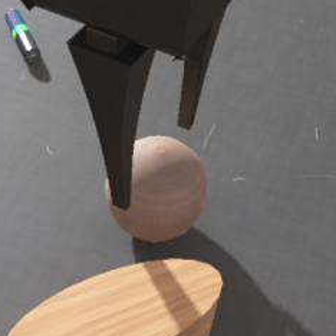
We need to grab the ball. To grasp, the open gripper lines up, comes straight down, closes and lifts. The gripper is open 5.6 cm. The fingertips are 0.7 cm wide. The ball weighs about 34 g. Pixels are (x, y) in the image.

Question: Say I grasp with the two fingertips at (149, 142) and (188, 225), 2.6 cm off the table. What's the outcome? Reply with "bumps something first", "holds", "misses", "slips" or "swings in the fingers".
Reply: holds
